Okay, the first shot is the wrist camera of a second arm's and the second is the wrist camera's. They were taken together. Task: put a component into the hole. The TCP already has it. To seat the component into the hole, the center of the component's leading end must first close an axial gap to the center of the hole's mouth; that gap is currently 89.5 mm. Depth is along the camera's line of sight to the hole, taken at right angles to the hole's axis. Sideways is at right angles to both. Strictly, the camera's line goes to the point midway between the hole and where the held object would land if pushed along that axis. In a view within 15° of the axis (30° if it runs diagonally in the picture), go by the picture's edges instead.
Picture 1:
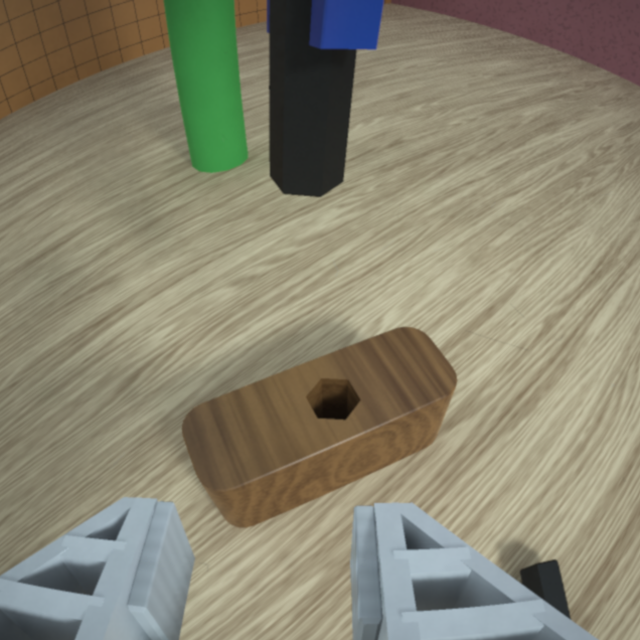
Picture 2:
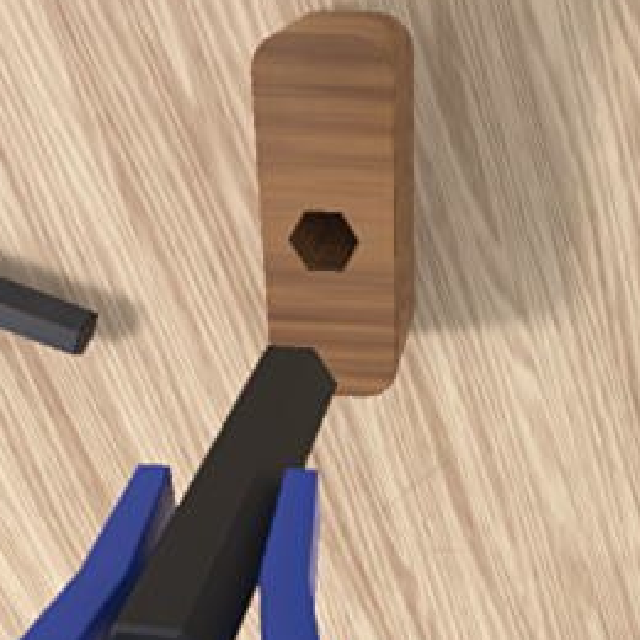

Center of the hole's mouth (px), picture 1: (333, 398)
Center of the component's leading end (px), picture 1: (306, 181)
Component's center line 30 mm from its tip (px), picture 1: (311, 73)
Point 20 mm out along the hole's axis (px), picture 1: (333, 367)
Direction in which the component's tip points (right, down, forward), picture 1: [-0.06, 0.55, 0.83]
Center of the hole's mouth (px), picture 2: (324, 241)
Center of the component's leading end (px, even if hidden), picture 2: (294, 378)
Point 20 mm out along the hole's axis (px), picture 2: (309, 266)
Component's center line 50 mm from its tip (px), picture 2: (220, 533)
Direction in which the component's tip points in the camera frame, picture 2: [0.11, -0.47, 0.88]
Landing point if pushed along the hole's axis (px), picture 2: (363, 236)
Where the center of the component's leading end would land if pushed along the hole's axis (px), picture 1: (316, 378)

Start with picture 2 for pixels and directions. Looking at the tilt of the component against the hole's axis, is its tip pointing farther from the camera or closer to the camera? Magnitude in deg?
Closer, 4°

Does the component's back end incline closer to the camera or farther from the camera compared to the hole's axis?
Farther

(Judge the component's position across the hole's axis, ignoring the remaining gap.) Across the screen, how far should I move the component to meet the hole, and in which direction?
9.3 mm to the left

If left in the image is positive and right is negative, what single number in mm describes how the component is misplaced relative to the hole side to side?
-9.3 mm

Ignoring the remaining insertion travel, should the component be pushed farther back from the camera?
Yes.
